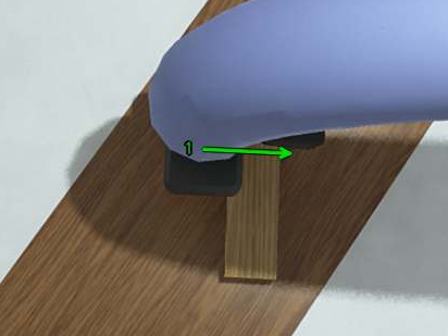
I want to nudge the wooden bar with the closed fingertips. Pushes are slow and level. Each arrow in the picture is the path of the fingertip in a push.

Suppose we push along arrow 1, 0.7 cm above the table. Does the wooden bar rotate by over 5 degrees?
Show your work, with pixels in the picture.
The push goes from (204, 149) to (289, 153).
In the picture, it goes mostly right.
The center of mass is at (252, 202).
The push's line passes above the center of mass.
Pushing right, above the center of mass, turns it clockwise.
Answer: Yes.
